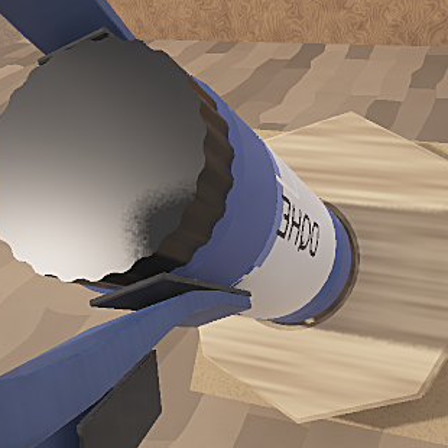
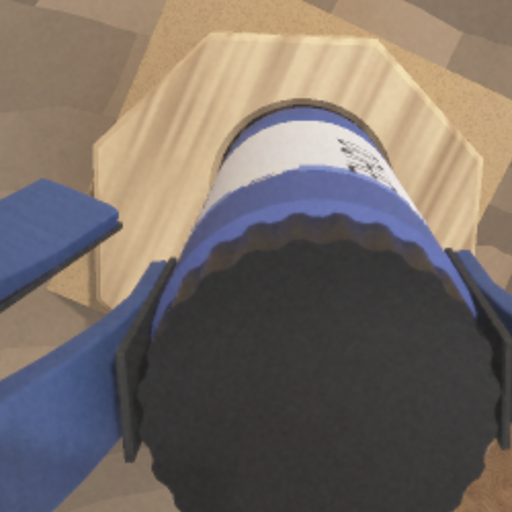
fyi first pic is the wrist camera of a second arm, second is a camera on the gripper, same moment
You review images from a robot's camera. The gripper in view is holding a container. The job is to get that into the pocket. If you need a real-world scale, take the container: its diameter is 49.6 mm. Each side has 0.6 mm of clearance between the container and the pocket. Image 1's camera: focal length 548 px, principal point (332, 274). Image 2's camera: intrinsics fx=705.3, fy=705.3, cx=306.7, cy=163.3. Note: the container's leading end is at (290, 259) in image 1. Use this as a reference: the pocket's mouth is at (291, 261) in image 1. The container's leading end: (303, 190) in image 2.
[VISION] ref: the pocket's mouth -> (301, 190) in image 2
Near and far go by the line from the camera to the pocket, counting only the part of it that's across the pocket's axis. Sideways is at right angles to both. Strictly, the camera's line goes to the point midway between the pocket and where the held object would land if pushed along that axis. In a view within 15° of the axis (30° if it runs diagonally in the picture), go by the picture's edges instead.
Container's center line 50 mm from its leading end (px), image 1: (239, 233)
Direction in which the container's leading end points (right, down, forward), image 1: [0.24, 0.14, 0.96]
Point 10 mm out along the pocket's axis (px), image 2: (302, 199)
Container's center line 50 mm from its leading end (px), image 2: (307, 243)
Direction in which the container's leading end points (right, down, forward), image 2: [-0.02, -0.20, 0.98]
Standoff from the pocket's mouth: 0.3 mm
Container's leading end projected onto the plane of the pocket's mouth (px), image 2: (303, 190)
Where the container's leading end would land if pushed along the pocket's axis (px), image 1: (290, 260)

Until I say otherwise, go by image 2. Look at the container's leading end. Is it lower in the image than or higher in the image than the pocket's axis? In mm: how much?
Higher, 0.2 mm
